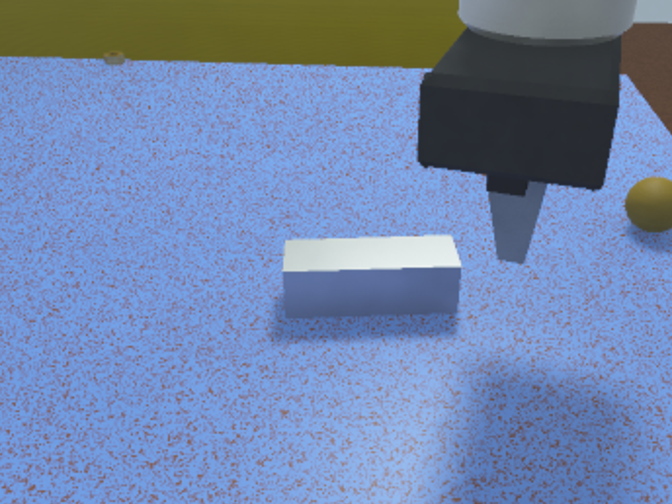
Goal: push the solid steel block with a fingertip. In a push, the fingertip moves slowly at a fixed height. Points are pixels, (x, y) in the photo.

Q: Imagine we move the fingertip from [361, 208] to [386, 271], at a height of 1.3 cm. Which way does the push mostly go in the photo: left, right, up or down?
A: down

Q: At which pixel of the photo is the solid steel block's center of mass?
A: [370, 276]

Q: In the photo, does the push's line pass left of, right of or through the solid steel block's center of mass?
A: Right of it

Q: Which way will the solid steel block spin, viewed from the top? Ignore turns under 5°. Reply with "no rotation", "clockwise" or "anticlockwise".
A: clockwise
